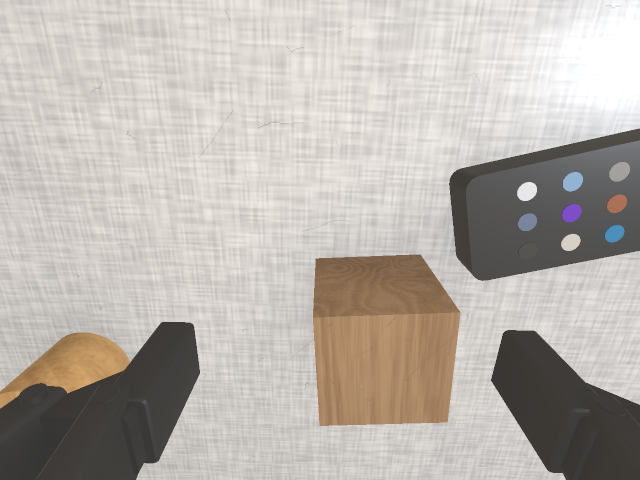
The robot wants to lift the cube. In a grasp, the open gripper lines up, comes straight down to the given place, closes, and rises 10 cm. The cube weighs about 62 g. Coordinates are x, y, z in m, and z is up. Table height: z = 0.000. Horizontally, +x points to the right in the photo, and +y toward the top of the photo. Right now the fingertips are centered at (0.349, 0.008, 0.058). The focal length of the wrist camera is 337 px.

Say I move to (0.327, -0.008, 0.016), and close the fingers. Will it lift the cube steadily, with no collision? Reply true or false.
false

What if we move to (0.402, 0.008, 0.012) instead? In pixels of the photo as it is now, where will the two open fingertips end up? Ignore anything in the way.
(361, 278) and (569, 283)

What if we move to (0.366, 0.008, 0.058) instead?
(255, 349) and (554, 356)

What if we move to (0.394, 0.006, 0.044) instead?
(349, 327) and (611, 333)

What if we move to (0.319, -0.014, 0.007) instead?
(177, 314) and (368, 319)

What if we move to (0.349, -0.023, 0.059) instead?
(208, 432) and (480, 438)
